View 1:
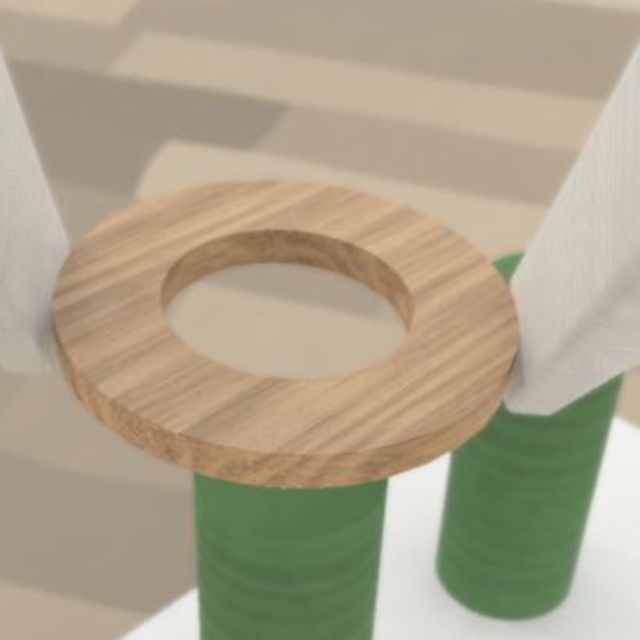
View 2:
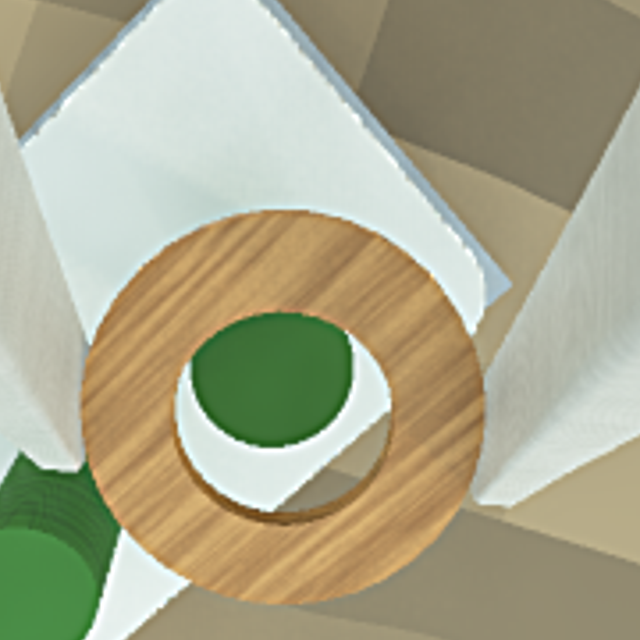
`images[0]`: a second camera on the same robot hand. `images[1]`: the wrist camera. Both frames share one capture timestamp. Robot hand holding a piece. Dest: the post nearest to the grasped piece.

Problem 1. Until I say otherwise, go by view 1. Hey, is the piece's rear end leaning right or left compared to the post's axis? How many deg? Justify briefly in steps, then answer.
Leading end at [284, 333]
10 mm back along its center line: [291, 254]
If it were straight, that would be at [286, 253]
The difference has a component of 4.6 px right
At about 9.82 px/mm, that's 4.6 / 9.82 = 0.5 mm
Its rear end leans asin(0.5 / 10) = 3° that way, so its leading end points left
Final answer: Right, 3°

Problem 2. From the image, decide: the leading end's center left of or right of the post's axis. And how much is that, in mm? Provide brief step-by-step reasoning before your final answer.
Leading end at [284, 333], post at [290, 468]
Gap along the axis ≈ 19.4 mm
Pushed straight on, it lands at [281, 466]
Its miss has a component of 9.1 px left
Scale that way ≈ 8.54 px/mm
Offset = 9.1 / 8.54 = 1.1 mm
Final answer: Left, 1.1 mm

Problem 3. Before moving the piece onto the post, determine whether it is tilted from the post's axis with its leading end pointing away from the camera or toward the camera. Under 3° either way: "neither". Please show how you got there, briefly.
If it were straight, the piece would be seen about 54° from end-on
It's seen about 53° from end-on
Its rear end leans 54 - 53 = 1° toward the camera, so its leading end points away from the camera
Final answer: neither
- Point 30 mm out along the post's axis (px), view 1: [297, 250]
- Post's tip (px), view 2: [272, 370]
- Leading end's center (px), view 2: [283, 412]
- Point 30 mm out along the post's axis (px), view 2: [276, 436]
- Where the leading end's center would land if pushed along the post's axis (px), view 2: [279, 372]

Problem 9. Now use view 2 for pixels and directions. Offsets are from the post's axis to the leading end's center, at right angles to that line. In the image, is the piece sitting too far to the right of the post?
Yes
